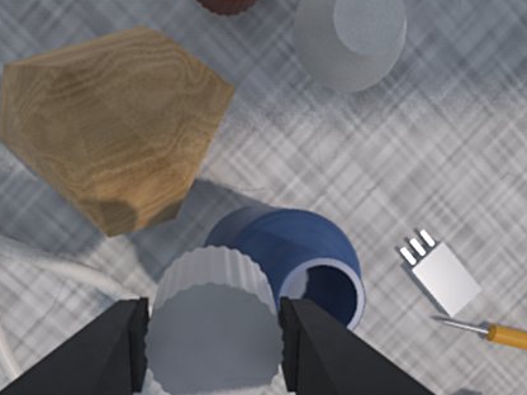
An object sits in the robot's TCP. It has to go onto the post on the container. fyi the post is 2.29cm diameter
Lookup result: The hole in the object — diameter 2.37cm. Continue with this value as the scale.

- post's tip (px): (321, 302)
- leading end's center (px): (214, 301)
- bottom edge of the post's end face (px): (320, 344)
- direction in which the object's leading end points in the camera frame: [0.00, -0.36, 0.93]
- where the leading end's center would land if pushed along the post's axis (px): (212, 300)
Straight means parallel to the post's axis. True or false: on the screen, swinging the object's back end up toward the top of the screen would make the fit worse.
False
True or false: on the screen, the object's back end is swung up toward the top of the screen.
False
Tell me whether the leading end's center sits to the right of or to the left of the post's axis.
left
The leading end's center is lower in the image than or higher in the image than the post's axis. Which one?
higher
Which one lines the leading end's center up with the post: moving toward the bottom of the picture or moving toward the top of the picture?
down
